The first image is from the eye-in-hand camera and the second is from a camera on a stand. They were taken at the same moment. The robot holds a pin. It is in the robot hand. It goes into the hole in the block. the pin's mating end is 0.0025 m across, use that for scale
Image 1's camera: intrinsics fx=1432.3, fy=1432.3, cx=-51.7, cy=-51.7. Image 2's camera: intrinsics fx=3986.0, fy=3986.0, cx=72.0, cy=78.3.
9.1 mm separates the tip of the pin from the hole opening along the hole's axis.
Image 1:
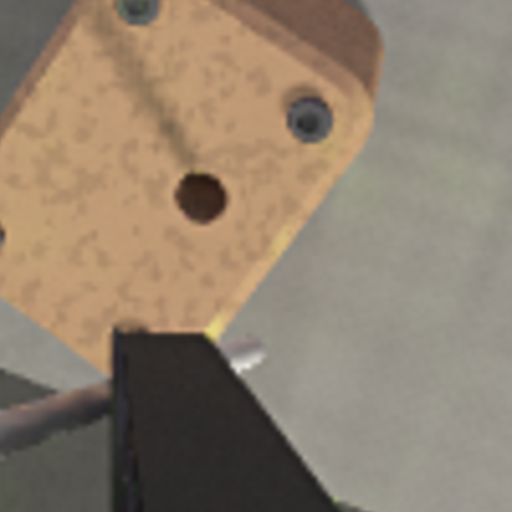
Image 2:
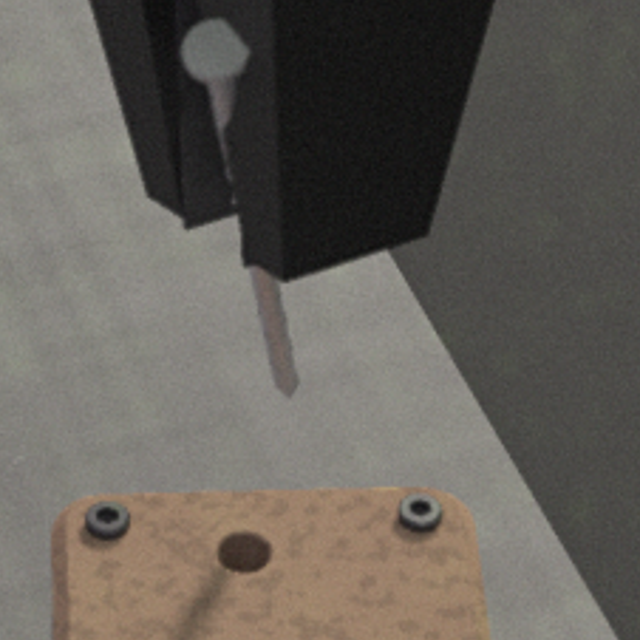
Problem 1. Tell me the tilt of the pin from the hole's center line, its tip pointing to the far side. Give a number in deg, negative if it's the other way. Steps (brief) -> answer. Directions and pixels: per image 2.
If it were straight, the pin would be seen about 45° from end-on
It's seen about 26° from end-on
Its tail end leans 45 - 26 = 19° to the near side, so its tip points to the far side
Final answer: 19

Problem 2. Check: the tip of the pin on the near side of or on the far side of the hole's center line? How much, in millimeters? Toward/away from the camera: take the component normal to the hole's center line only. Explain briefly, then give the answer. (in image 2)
Image 2: tip at (289, 396), hole at (244, 552)
Image 1: tip at (263, 346), hole at (200, 197)
Let g be the gap along the axis, d the offset away from image 2's camera, and s the offset to the right in image 2
s ≈ 4.0 mm
In image 2 it looks 15.1 mm out along the axis: 0.68 g + 0.74 d - 0.01 s = 15.1
In image 1 it looks 10.9 mm across the axis (right is positive): 0.97 d - 0.24 s = 10.9
Solving: g = 9.0 mm, d = 12.2 mm
Final answer: Far side, 12.2 mm

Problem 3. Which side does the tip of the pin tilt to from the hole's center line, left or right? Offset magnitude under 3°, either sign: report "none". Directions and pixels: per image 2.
Right
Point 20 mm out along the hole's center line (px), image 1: (162, 275)
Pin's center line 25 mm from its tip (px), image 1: (161, 380)
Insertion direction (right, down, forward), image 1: [0.32, -0.17, 0.93]
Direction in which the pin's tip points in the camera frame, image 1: [0.50, 0.13, 0.86]
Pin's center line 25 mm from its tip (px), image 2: (265, 280)
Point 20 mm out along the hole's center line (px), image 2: (247, 405)
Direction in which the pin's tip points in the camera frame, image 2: [0.14, 0.50, 0.86]
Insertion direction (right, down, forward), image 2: [0.01, 0.76, 0.65]
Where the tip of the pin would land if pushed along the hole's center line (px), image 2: (287, 462)
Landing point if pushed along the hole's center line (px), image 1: (274, 306)

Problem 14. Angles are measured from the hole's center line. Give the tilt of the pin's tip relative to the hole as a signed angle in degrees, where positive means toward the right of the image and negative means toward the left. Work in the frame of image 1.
+16°

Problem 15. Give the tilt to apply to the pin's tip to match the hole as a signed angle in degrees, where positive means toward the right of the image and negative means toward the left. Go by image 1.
-16°
